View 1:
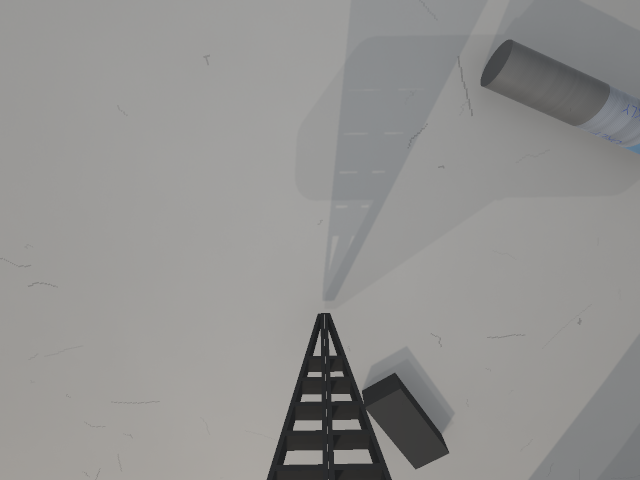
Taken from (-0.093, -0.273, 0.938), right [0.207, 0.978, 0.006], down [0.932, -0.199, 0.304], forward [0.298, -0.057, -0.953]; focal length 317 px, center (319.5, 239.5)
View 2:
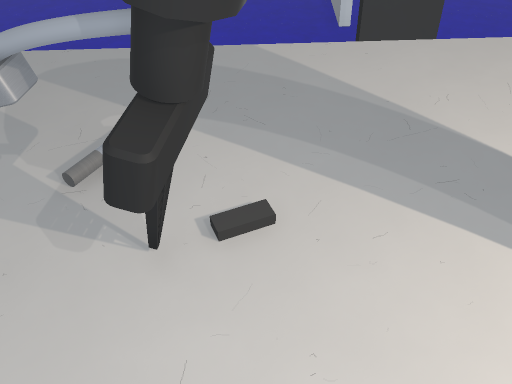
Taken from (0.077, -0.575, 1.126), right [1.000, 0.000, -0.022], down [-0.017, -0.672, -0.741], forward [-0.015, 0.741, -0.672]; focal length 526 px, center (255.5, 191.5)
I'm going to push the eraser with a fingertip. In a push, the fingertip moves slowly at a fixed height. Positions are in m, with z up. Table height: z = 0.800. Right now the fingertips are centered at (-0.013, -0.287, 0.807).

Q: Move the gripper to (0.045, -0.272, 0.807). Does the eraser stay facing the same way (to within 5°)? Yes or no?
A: No

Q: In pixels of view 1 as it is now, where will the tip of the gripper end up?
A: (375, 408)

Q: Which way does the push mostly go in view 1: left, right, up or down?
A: down

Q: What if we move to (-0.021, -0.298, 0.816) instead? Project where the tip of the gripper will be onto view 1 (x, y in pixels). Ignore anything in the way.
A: (295, 317)
